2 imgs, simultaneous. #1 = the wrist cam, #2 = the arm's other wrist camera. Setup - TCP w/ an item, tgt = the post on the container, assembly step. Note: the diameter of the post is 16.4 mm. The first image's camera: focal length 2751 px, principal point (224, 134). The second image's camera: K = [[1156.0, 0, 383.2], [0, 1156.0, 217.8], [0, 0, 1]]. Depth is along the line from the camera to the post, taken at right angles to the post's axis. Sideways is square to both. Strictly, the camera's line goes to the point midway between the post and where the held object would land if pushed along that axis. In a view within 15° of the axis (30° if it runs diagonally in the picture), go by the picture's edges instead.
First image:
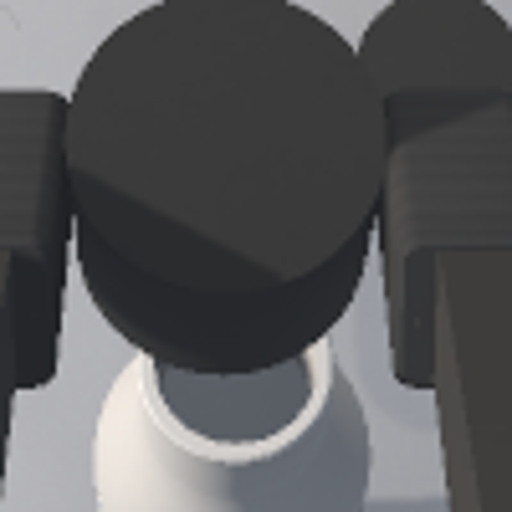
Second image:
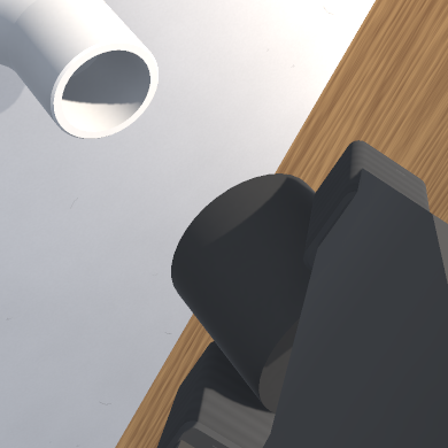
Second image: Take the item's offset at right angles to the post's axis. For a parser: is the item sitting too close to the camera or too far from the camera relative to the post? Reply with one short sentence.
It is too close to the camera.
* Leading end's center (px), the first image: (222, 234)
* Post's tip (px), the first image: (235, 364)
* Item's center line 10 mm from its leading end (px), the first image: (224, 188)
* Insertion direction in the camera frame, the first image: [-0.01, 0.34, 0.94]
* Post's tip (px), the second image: (106, 91)
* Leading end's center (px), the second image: (244, 239)
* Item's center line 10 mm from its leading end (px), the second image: (289, 292)
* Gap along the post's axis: 35.2 mm
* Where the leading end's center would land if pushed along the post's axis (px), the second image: (111, 84)
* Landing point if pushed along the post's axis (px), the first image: (220, 365)
